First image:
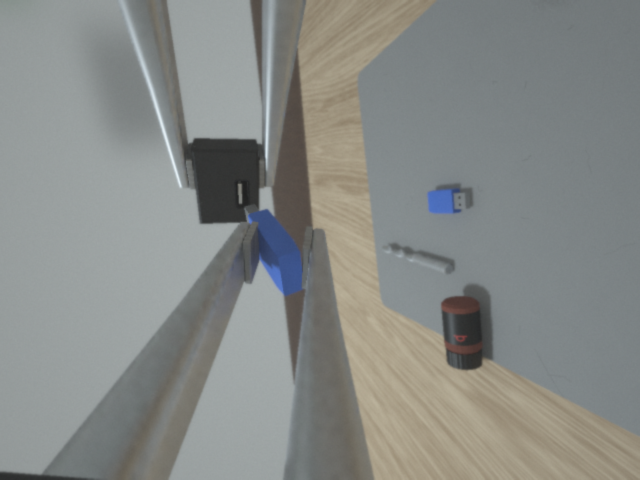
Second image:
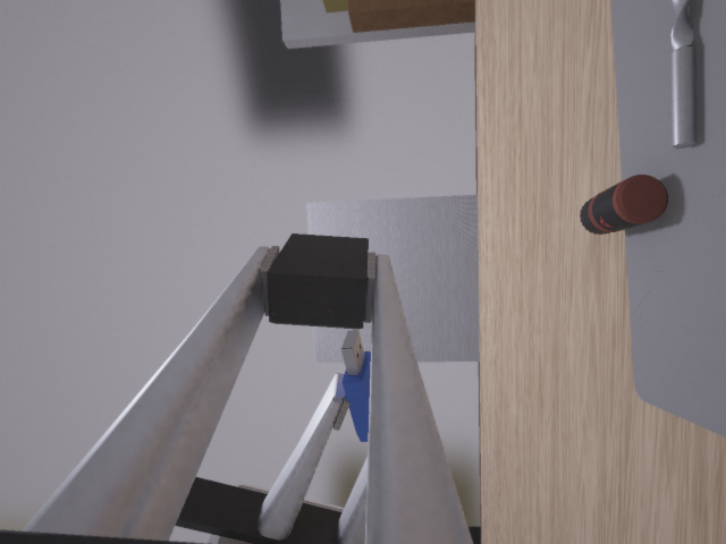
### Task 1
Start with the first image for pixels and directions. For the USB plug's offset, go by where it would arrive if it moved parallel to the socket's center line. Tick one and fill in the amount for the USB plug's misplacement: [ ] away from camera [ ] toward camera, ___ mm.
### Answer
Away from camera, 3 mm
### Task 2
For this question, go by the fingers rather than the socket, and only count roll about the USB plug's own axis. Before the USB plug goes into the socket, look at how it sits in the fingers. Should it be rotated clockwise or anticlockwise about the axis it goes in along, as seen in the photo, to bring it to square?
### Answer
It should be rotated clockwise.
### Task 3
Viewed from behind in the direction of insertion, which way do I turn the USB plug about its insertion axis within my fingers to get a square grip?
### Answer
Clockwise
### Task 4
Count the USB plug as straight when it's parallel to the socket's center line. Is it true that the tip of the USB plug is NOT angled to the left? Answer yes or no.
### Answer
no
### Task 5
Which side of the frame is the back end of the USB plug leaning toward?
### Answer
Right
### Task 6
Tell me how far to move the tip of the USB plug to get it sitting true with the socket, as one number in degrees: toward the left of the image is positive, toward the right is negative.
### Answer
-15°
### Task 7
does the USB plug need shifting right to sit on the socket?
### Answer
no
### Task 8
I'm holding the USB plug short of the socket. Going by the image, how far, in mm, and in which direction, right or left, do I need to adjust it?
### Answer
3 mm, left
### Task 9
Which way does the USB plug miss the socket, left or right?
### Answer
right
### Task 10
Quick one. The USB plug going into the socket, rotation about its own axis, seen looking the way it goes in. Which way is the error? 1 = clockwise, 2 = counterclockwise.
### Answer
2
